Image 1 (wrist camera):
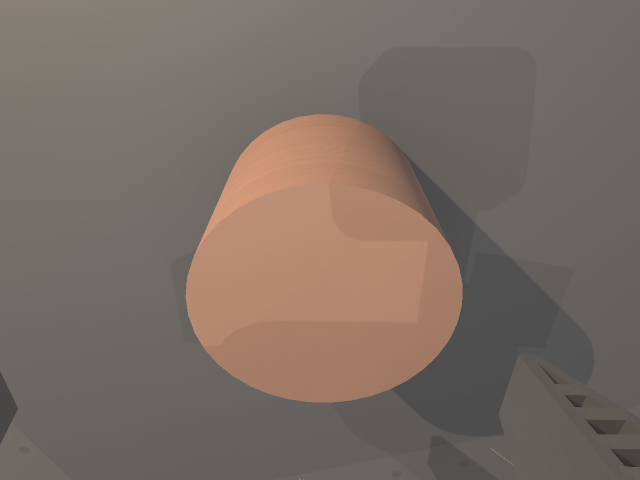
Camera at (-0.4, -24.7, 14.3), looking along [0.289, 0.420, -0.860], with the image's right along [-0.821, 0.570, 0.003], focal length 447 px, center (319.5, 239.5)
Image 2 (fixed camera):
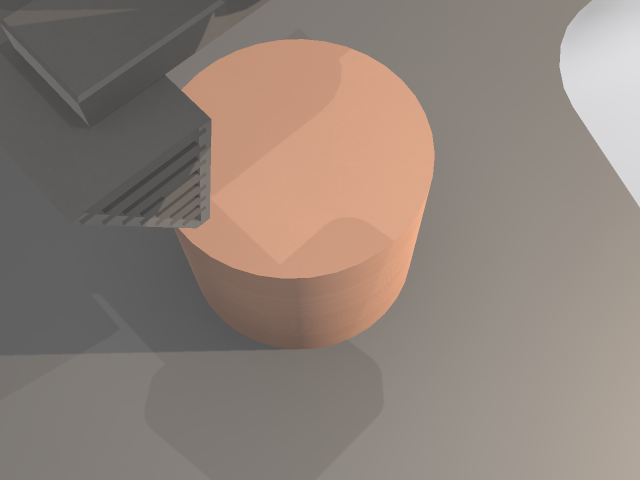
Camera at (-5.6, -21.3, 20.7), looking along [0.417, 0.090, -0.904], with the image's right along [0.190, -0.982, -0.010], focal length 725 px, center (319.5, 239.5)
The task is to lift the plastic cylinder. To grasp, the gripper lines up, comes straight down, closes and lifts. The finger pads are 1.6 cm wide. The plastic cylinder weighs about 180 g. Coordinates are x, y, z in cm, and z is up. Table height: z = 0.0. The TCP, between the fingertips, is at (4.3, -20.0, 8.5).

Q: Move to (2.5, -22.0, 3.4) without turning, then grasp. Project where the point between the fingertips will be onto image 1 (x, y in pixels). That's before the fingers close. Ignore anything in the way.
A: (284, 150)

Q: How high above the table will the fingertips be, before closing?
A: 3.4 cm

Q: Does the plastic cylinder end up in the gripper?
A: No.
